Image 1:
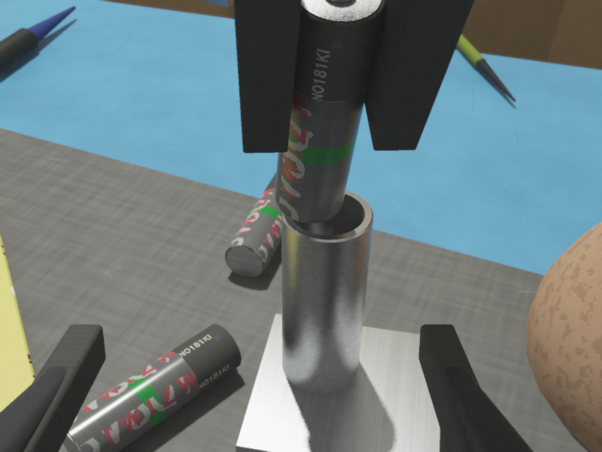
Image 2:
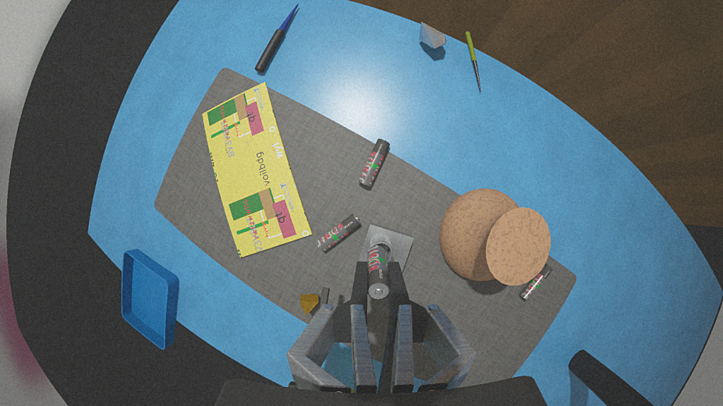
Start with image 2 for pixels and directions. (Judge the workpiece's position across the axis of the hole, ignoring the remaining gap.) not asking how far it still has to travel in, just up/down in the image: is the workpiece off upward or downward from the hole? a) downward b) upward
b
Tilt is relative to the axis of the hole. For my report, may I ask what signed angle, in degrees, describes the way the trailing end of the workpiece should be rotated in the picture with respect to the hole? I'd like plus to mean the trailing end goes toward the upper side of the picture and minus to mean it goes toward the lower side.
+18°
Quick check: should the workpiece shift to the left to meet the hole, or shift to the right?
It should shift to the right.
